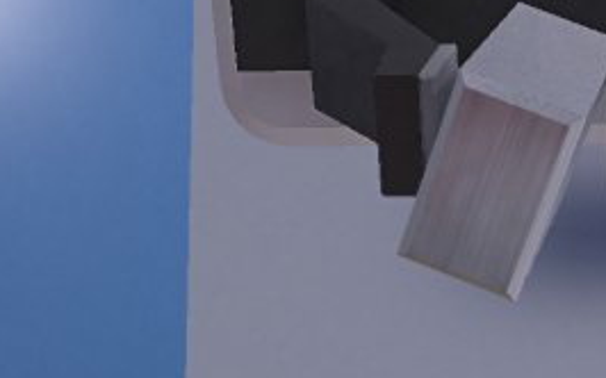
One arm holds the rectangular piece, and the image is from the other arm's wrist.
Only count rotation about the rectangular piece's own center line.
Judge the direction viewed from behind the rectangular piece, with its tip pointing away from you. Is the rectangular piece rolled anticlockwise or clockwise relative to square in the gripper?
Anticlockwise

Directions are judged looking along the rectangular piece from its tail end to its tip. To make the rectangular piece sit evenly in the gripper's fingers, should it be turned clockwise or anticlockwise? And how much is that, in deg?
Clockwise, 22 deg

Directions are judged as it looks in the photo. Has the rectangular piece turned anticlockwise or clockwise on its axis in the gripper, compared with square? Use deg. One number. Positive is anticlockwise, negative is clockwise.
-22
